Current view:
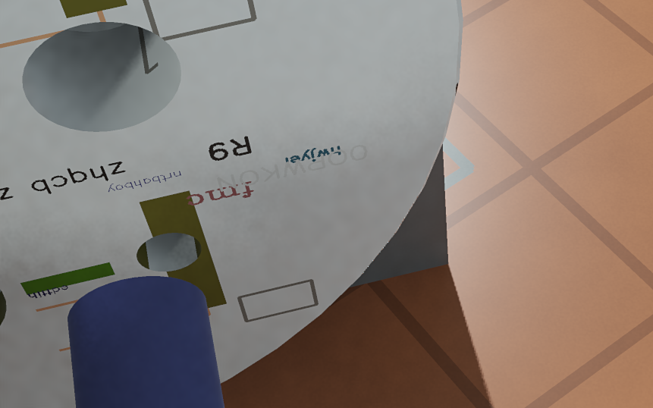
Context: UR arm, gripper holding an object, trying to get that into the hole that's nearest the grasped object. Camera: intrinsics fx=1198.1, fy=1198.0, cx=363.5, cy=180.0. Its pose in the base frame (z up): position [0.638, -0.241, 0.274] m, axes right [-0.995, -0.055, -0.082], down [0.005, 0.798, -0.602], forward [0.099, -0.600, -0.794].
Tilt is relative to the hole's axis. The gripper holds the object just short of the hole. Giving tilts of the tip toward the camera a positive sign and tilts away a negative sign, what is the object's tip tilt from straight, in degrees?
+4°
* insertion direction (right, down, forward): [-0.22, -0.77, 0.60]
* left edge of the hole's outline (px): (23, 87)
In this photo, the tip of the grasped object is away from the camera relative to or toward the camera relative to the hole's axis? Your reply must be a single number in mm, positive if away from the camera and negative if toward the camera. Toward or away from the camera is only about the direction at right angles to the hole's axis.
+7.0
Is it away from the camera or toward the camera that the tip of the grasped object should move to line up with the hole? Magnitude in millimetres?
toward, 7.0 mm
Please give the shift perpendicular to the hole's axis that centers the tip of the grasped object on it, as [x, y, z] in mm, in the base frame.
[-0.4, -0.1, 7.1]
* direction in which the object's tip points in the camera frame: [-0.22, -0.81, 0.55]
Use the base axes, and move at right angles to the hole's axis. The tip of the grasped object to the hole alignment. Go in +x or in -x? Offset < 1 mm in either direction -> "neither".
neither
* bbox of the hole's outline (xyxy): [22, 22, 181, 131]
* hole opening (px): (103, 79)
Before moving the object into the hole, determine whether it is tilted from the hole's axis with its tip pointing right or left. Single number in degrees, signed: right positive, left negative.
0
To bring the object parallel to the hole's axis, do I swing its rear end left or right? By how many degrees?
0°
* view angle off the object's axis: 61°
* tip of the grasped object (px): (137, 312)
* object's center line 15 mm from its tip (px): (150, 402)
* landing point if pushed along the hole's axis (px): (111, 107)
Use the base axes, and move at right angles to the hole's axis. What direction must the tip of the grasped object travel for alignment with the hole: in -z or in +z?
+z
